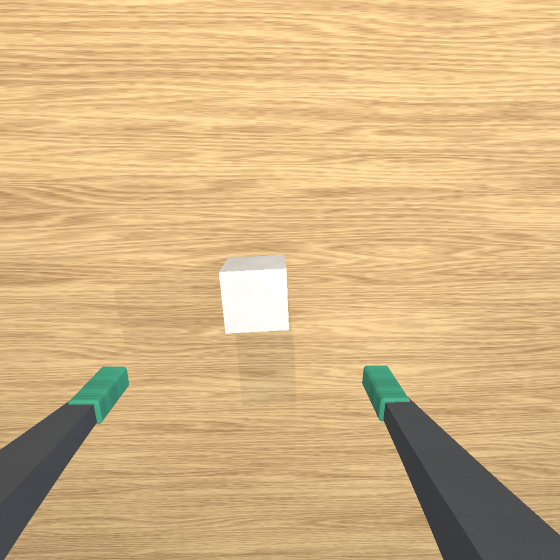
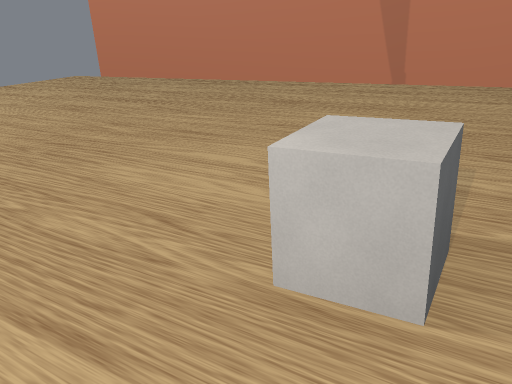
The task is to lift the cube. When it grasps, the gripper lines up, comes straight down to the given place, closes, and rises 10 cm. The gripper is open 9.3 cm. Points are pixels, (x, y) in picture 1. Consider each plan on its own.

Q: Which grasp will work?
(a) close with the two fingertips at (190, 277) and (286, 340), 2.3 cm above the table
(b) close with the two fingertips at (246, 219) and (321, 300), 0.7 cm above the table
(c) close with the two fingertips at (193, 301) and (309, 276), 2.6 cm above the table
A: (c)
